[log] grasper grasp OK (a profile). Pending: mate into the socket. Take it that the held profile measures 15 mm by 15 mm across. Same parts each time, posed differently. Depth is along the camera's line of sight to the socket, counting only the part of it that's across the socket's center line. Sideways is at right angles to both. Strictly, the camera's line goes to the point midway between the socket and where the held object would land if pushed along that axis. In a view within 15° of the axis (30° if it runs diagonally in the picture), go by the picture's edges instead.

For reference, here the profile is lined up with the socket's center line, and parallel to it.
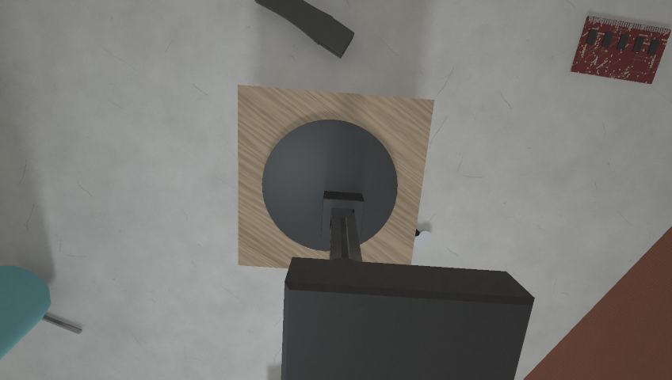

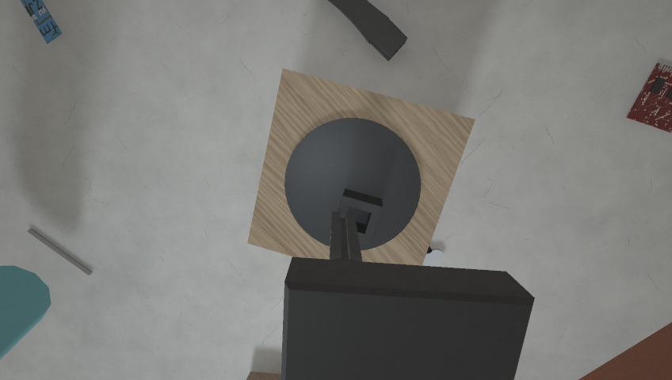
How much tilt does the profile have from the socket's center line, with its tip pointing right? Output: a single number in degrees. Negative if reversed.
-6
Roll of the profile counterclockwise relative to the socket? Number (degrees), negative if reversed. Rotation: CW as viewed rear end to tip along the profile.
10
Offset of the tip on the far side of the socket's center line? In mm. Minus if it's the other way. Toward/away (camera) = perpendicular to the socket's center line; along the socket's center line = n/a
2.0
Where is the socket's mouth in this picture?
(357, 220)

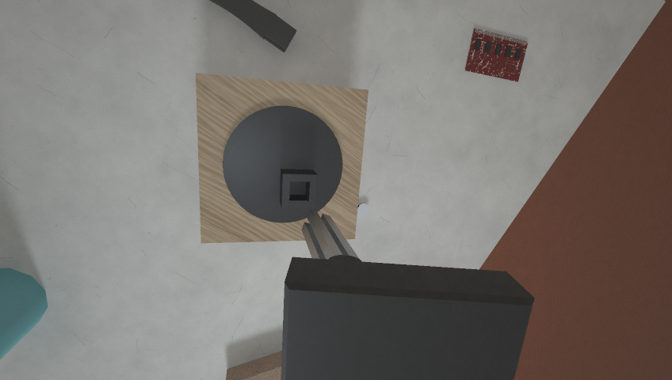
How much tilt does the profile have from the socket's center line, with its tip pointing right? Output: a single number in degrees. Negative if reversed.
0
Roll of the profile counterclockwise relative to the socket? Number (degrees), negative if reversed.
-19
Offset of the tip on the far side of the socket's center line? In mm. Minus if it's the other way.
9.8
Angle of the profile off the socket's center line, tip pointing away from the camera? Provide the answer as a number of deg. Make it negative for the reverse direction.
0
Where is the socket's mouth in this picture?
(299, 191)

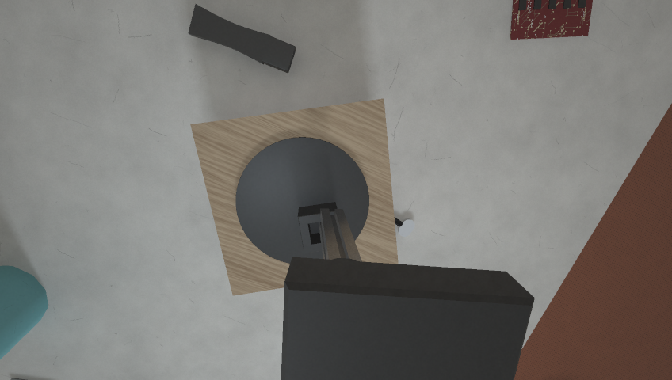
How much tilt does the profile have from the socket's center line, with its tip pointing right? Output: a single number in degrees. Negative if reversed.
-1
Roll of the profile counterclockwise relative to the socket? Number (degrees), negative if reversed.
-12
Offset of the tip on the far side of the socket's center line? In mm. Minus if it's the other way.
-12.6
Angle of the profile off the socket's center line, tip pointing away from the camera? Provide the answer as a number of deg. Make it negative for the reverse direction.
-1
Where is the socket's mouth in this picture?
(320, 232)

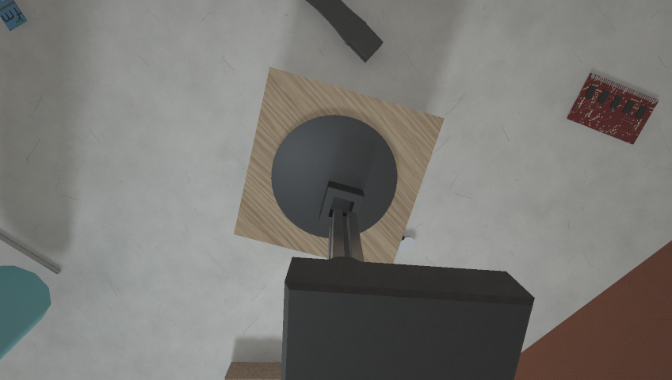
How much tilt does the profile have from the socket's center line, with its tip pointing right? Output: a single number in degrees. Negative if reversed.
0
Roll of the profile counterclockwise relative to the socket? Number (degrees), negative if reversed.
2
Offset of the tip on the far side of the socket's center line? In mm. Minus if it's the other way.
0.1
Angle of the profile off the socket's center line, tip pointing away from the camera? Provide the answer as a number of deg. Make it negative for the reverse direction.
-1
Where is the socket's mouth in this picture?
(341, 209)

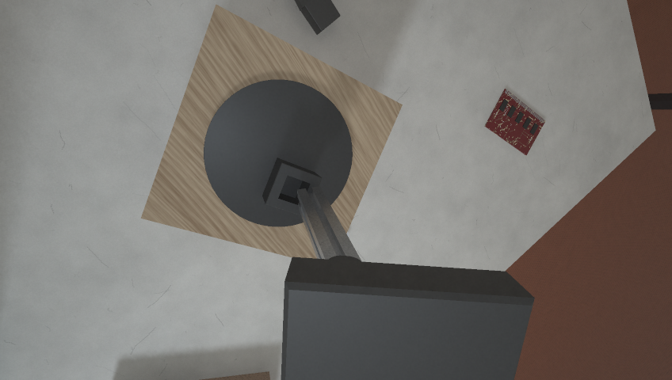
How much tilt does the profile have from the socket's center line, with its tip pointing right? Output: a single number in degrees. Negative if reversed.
1
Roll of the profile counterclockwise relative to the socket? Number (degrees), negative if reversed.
30
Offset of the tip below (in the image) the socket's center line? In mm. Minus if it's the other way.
4.7
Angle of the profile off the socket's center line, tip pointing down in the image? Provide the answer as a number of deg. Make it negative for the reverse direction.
-13
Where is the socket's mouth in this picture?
(294, 191)

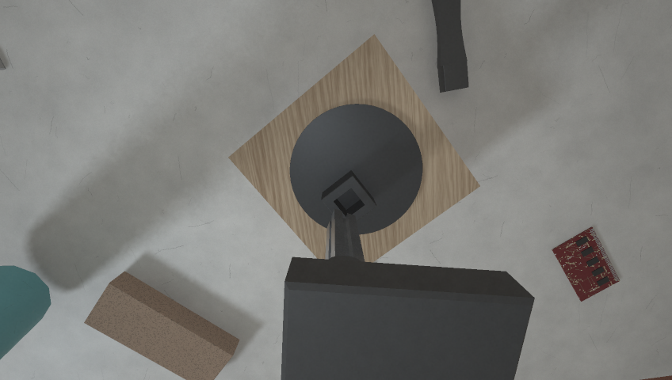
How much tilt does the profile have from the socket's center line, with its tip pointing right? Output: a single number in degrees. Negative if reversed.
0
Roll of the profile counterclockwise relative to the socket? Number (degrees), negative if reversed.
31
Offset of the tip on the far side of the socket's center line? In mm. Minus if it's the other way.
8.6
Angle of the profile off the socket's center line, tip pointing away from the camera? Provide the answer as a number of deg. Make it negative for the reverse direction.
0
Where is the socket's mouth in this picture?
(349, 203)
